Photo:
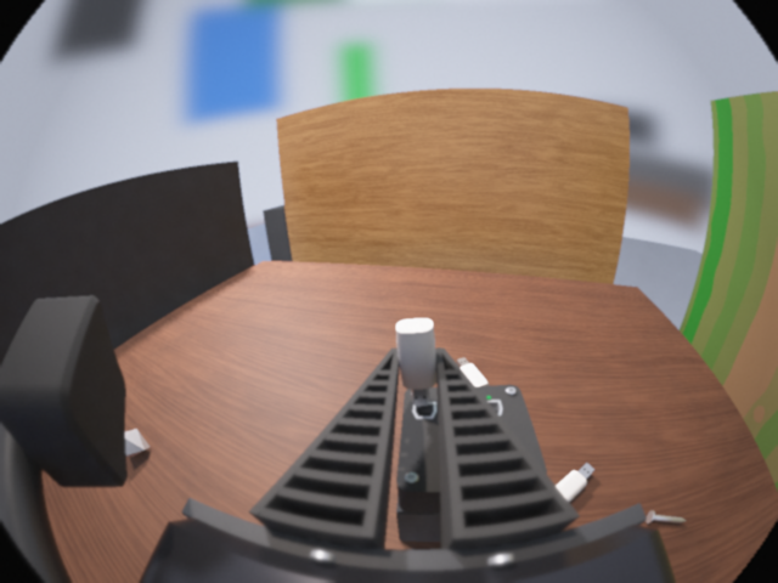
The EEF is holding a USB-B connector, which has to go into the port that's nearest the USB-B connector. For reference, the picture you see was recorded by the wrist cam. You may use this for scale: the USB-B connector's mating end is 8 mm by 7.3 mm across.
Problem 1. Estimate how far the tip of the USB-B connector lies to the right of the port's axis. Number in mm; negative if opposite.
-2

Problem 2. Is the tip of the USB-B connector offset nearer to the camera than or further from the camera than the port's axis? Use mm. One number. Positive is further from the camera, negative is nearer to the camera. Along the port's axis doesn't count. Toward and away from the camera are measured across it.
4

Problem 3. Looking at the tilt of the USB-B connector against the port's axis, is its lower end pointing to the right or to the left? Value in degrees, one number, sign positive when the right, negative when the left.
4.0

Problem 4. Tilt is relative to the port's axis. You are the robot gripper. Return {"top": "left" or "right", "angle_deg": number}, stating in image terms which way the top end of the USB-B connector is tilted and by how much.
{"top": "left", "angle_deg": 4.0}

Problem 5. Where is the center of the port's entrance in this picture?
(424, 410)

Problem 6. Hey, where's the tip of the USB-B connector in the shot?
(421, 400)

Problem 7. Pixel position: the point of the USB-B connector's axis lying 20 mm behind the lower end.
(418, 367)

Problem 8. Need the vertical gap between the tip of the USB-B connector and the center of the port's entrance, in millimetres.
2 mm

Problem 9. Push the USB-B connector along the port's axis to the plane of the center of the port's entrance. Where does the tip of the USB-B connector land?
(420, 403)
